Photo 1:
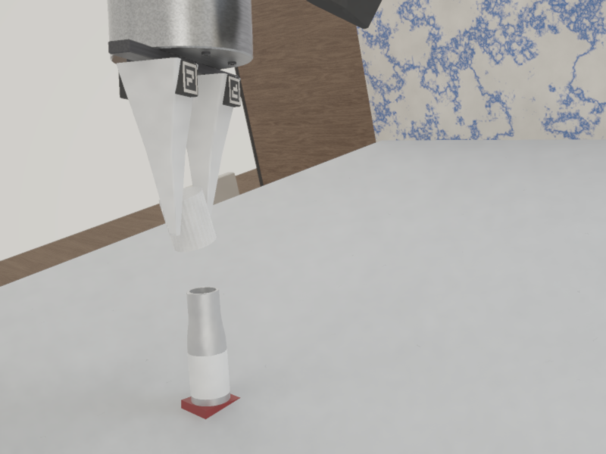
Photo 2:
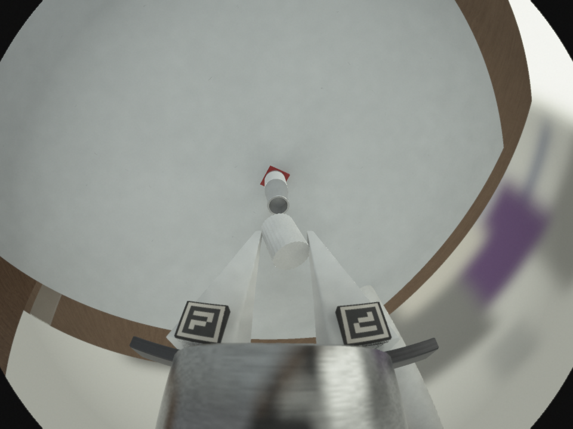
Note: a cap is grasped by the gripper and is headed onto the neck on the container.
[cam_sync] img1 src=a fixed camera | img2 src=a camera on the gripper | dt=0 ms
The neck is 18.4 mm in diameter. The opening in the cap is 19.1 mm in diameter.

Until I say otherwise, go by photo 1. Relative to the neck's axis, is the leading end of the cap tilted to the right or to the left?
Right
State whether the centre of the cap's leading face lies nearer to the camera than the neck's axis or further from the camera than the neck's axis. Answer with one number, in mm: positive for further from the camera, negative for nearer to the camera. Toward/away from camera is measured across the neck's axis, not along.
3.8
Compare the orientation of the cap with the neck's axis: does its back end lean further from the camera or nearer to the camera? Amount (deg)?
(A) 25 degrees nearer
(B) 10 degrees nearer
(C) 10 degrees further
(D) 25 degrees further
B
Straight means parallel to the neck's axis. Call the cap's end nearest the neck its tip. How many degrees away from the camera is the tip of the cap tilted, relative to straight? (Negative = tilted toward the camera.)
10°
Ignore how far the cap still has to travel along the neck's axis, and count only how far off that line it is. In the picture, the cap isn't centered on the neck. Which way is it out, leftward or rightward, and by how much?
Leftward, 2.2 mm
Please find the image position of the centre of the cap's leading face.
(195, 242)
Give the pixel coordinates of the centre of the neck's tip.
(202, 290)
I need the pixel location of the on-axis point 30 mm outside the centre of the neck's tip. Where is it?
(198, 238)
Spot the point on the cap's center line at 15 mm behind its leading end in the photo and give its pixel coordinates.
(187, 218)
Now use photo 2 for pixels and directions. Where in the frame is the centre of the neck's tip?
(278, 205)
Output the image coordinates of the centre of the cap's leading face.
(277, 227)
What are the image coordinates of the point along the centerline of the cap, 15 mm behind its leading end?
(284, 241)
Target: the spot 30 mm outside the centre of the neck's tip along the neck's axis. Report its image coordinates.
(281, 225)
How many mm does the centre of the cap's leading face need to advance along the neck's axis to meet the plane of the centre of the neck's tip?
26.8 mm
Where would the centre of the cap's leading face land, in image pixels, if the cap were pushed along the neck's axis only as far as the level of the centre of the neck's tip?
(275, 210)
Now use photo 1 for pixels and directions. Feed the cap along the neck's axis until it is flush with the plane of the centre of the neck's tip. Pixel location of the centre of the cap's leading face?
(198, 289)
